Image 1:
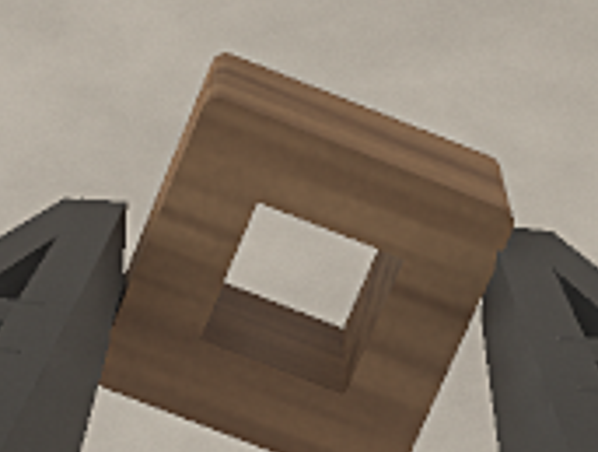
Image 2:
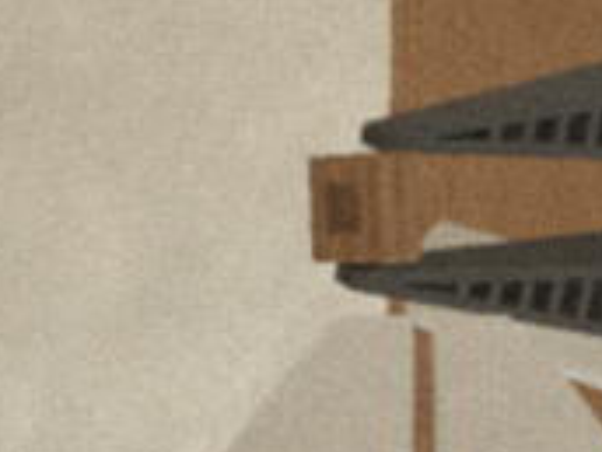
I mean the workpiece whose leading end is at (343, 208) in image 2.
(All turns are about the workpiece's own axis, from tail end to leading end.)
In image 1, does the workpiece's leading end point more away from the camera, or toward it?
Away

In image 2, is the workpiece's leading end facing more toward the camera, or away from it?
Toward

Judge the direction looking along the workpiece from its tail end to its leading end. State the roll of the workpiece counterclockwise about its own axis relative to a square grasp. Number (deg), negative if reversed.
-18.7

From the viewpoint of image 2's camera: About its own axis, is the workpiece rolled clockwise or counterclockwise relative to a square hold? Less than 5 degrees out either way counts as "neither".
Counterclockwise
